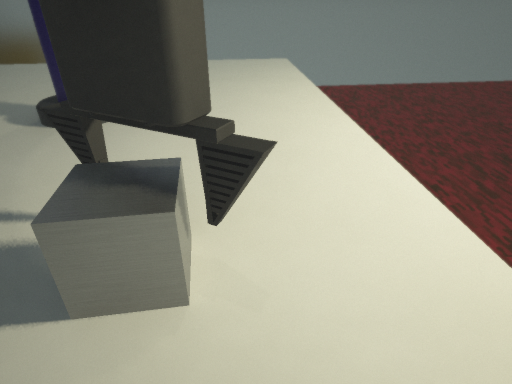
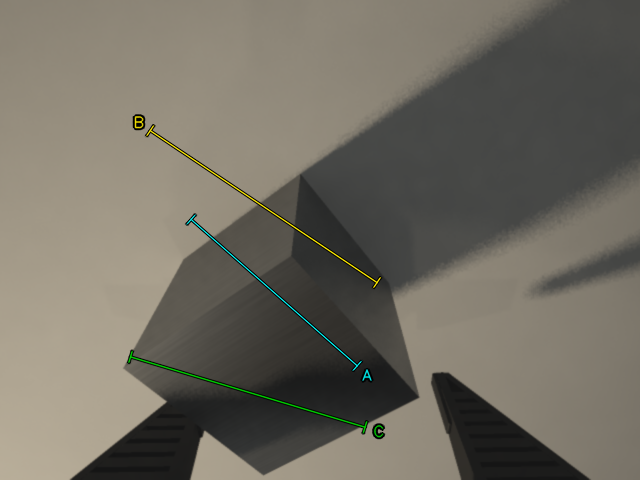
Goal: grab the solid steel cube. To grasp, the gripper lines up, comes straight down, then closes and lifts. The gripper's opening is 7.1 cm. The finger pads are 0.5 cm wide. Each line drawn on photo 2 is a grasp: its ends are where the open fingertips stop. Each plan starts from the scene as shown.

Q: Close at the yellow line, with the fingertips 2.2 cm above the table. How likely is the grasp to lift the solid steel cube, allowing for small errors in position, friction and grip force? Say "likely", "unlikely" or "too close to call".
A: unlikely

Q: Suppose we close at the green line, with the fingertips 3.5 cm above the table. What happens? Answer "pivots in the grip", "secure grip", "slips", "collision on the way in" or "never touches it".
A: slips
